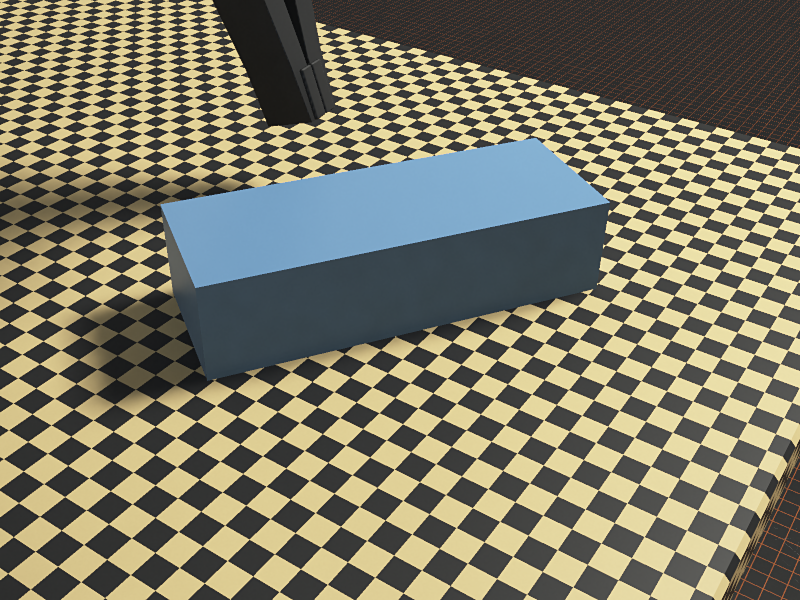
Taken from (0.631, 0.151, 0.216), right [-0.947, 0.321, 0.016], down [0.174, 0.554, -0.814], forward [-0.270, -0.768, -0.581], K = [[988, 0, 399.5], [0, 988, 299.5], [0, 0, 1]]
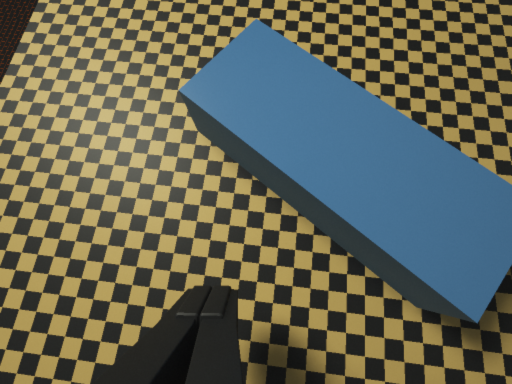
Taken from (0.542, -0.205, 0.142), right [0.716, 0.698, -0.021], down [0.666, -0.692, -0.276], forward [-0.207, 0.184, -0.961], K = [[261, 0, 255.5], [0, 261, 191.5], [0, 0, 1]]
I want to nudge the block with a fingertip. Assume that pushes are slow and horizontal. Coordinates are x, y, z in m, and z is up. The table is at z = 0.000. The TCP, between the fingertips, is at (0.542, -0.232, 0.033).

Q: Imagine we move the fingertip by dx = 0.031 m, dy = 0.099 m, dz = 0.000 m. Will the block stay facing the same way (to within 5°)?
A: No.
